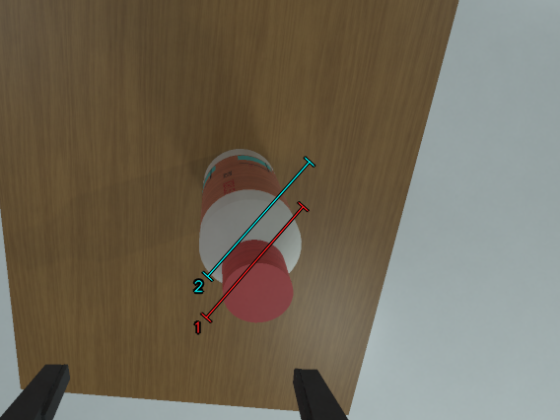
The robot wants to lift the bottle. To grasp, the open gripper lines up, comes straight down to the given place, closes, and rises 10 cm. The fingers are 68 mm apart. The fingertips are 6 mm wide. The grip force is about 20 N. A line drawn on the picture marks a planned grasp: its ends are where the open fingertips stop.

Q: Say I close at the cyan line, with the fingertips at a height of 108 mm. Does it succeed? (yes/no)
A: no
